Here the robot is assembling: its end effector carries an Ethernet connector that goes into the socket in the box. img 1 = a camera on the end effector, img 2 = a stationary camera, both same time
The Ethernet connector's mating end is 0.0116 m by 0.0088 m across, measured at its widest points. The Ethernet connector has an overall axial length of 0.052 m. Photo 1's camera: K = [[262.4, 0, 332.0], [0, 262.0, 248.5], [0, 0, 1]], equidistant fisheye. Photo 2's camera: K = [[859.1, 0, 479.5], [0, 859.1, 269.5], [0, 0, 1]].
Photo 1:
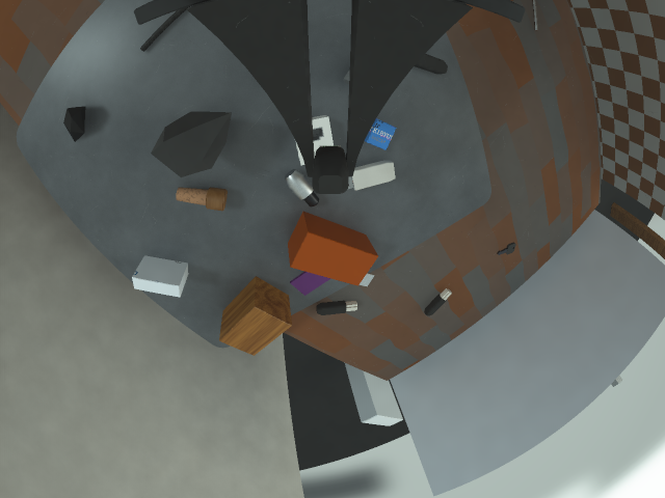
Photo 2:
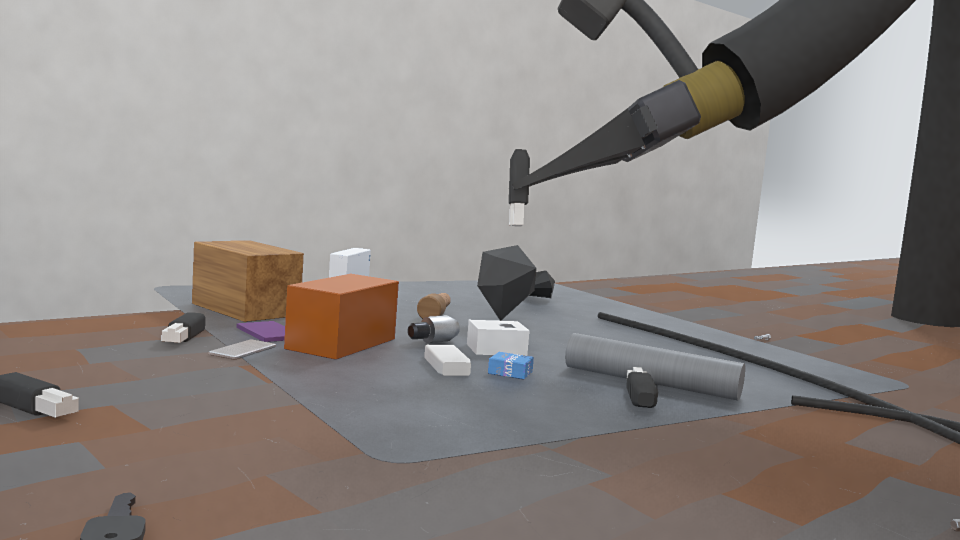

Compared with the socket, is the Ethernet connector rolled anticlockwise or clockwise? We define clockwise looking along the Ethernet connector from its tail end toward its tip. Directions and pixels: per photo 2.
Clockwise
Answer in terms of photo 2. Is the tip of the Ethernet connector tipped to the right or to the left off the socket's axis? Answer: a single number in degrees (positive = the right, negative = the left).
3
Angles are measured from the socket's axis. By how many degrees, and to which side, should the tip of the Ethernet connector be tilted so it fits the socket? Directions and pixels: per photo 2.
3° to the left
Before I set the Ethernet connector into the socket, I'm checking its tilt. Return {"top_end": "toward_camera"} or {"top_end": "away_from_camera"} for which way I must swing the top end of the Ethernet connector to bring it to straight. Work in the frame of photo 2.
{"top_end": "toward_camera"}
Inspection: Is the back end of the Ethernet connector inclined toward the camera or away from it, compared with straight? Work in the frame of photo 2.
The back end is inclined 10° away from the camera.
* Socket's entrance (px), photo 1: [315, 133]
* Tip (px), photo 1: [330, 151]
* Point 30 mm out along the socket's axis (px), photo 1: [320, 139]
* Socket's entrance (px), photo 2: [508, 325]
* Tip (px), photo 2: [517, 225]
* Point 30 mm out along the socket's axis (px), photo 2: [511, 283]
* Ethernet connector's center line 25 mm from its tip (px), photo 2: [518, 189]
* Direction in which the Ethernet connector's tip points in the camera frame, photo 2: [-0.04, 1.00, -0.04]
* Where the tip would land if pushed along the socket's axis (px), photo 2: [508, 325]
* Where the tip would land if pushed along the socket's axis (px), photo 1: [313, 132]
